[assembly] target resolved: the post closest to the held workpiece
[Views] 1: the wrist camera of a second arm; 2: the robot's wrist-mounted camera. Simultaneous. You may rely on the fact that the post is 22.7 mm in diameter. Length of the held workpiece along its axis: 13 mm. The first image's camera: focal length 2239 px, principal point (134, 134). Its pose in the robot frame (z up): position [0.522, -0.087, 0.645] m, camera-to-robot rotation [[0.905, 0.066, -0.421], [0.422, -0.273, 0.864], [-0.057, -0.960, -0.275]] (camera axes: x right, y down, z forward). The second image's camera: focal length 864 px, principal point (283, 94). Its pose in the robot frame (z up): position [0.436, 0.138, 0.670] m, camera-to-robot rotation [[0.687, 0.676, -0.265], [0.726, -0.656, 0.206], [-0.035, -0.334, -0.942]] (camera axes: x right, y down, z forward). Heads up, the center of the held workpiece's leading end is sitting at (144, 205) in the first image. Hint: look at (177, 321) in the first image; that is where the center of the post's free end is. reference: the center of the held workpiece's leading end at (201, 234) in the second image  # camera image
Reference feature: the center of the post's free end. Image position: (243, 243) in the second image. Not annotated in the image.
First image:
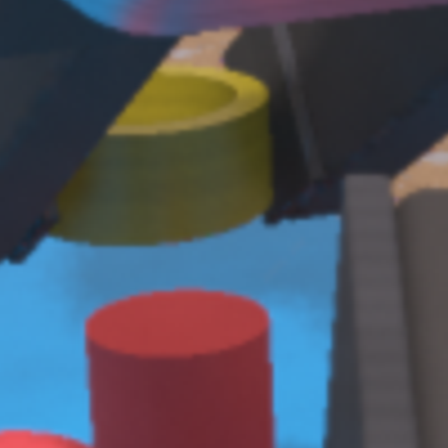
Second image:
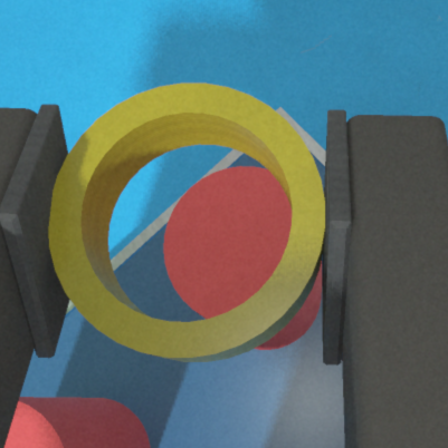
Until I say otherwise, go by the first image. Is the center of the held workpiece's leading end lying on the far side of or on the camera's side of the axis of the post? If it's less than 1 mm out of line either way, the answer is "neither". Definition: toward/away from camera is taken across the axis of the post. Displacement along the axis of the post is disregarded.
Camera's side
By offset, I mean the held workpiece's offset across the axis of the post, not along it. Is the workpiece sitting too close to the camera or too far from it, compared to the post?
Too close
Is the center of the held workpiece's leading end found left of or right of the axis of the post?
Left
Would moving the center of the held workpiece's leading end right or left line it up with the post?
Right
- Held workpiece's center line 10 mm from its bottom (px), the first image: (140, 124)
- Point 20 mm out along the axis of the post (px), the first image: (168, 164)
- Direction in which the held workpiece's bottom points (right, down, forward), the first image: [0.06, 0.96, 0.28]
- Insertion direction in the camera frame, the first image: [0.06, 0.96, 0.28]
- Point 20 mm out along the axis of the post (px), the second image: (230, 215)
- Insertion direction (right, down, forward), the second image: [0.04, 0.33, 0.94]
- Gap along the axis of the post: 16 mm
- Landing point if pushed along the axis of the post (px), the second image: (215, 254)
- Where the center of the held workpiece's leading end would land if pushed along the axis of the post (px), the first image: (152, 331)
